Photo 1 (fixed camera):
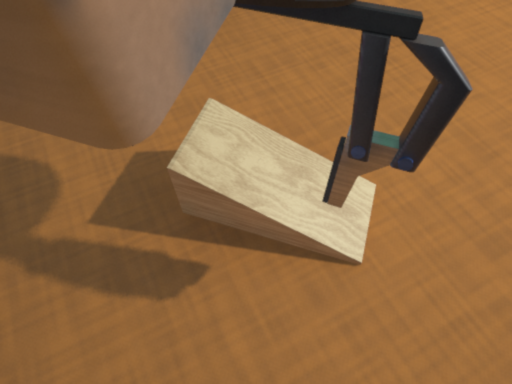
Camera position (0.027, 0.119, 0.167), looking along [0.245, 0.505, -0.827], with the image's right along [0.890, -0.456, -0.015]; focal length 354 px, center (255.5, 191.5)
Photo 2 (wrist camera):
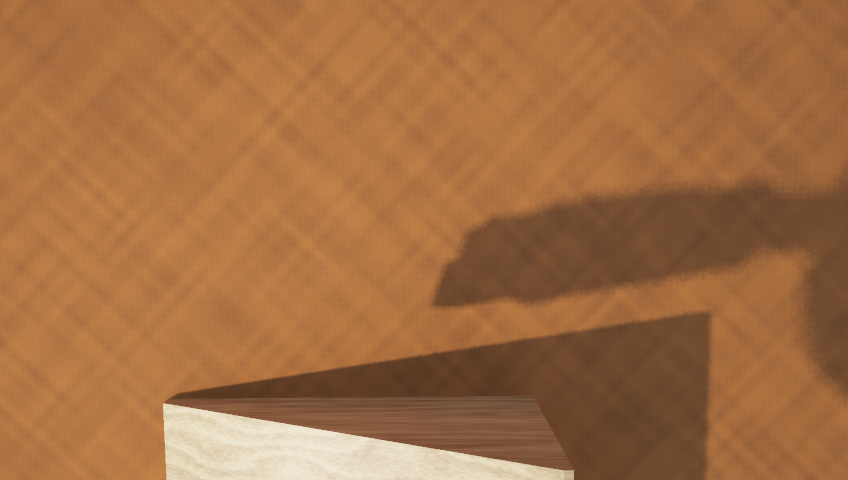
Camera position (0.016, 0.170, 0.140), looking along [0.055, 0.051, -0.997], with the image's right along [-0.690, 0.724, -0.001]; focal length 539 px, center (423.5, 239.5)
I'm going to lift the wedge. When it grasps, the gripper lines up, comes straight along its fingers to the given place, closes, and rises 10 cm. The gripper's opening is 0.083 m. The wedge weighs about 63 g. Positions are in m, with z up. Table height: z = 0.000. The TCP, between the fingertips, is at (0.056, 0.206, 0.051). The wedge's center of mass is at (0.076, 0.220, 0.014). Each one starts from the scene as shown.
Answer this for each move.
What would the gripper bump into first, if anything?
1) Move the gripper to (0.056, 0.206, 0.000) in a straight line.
The wedge
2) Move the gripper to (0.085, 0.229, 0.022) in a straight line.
Nothing
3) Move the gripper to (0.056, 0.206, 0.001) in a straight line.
The wedge
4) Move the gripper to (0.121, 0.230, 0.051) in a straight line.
Nothing
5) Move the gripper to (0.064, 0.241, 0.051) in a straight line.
Nothing
